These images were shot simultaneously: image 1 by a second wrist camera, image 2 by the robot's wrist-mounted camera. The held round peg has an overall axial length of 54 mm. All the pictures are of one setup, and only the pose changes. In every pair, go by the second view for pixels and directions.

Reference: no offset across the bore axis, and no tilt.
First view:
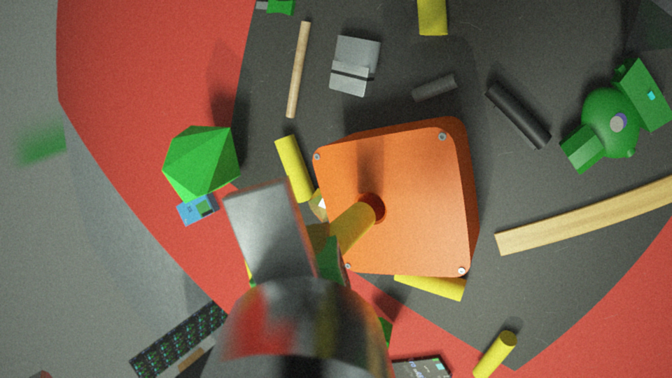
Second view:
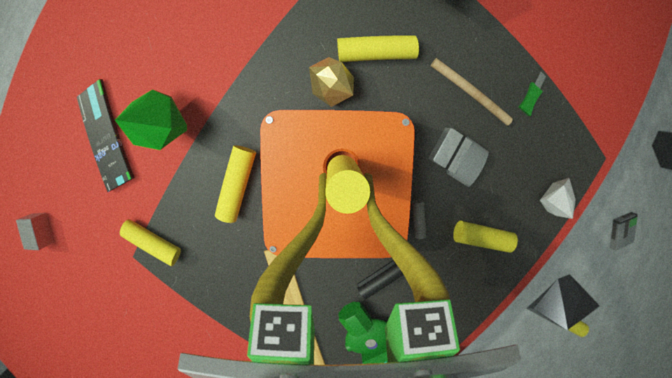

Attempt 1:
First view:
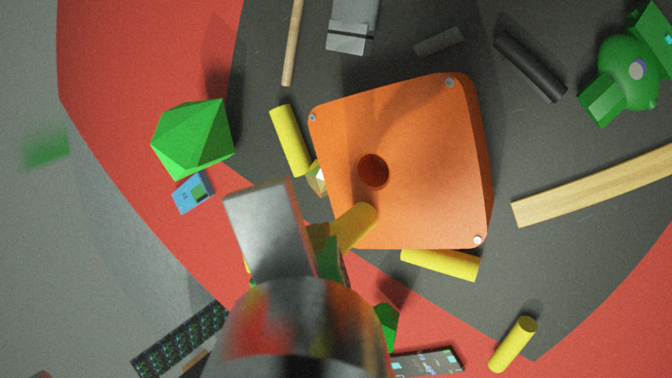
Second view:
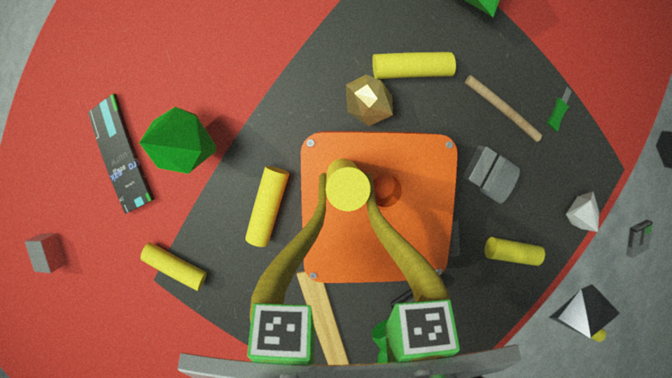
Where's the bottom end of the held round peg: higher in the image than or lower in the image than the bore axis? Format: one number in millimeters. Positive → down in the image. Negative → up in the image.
-10.7

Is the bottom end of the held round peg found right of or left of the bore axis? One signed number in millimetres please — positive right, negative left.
-25.0
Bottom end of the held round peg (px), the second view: (342, 173)
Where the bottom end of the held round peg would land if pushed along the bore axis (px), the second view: (342, 173)
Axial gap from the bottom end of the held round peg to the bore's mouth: 1.2 mm

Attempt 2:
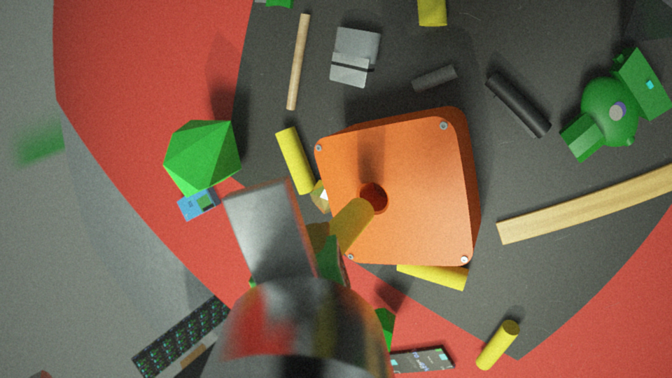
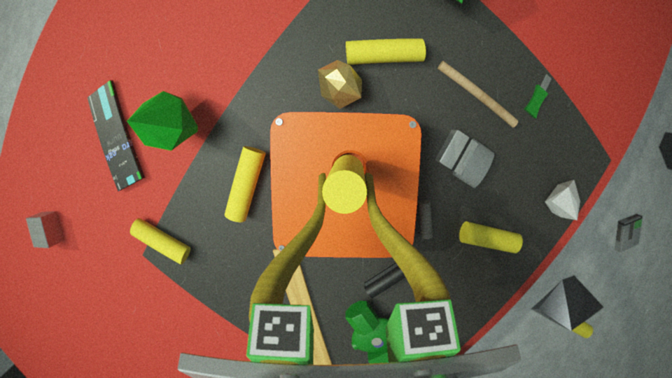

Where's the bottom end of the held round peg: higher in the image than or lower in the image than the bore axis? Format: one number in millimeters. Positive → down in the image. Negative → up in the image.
-1.4

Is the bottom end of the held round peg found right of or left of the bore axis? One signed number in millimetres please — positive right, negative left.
-1.7
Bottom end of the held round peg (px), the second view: (348, 170)
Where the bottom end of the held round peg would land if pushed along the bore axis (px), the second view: (347, 166)
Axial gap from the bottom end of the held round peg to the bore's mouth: 13.9 mm

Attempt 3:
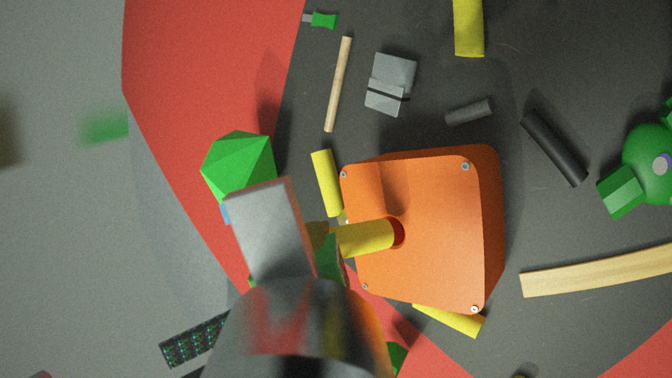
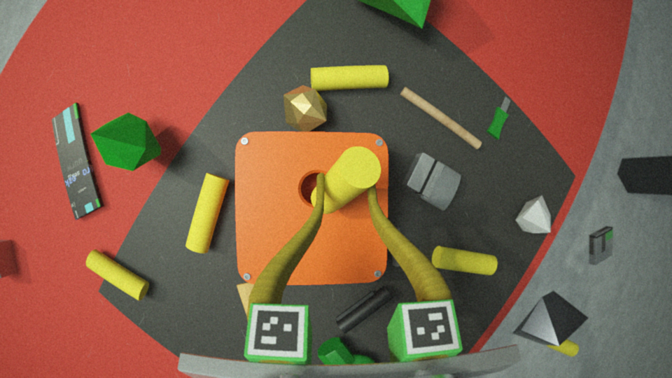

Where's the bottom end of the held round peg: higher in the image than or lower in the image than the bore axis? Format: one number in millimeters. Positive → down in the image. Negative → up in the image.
5.0

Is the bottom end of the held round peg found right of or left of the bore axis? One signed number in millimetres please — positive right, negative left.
4.2
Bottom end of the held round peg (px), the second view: (326, 198)
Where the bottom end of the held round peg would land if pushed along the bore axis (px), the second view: (324, 197)
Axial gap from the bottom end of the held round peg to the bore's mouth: 11.6 mm
